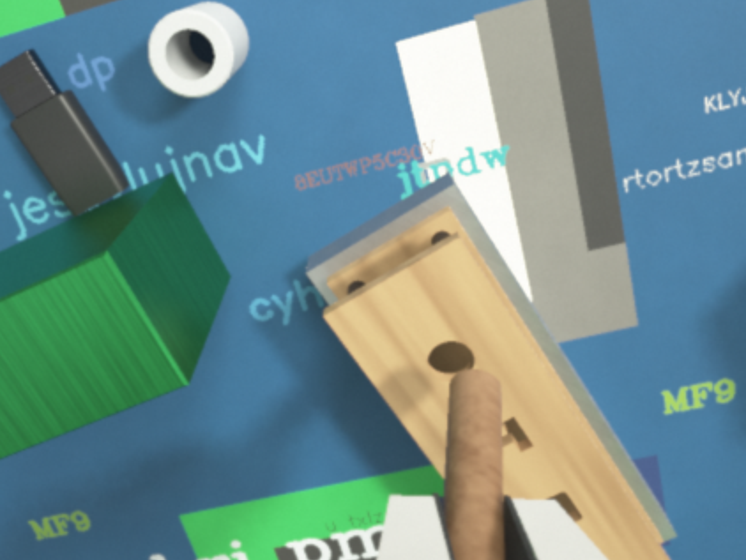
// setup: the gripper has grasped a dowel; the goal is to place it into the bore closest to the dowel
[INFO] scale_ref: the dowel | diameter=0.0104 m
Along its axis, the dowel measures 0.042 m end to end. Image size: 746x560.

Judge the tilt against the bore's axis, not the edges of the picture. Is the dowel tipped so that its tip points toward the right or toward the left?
Its tip points toward the right.

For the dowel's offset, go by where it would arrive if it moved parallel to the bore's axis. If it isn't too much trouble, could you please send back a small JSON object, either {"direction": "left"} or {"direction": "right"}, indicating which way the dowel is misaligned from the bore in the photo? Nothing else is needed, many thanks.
{"direction": "right"}

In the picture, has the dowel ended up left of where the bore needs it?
No

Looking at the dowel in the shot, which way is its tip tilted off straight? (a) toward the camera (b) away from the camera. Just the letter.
a

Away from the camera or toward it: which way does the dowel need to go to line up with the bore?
away

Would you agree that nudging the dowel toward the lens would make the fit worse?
Yes
